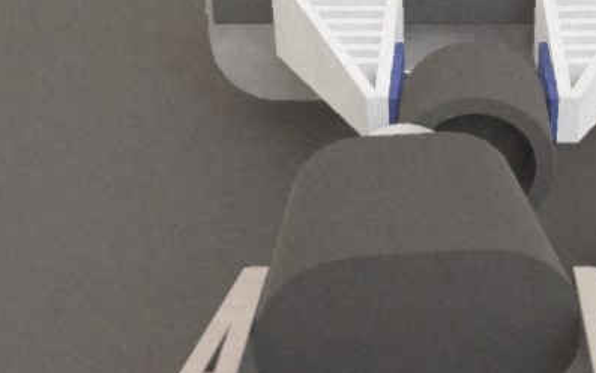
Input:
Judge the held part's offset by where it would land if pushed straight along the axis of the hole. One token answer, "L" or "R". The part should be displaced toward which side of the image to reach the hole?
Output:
R
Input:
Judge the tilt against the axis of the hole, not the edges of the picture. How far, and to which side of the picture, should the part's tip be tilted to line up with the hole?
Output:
6° to the right
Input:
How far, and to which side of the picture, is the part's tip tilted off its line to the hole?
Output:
6° to the left
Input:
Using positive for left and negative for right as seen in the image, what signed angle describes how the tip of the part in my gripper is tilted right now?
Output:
6°
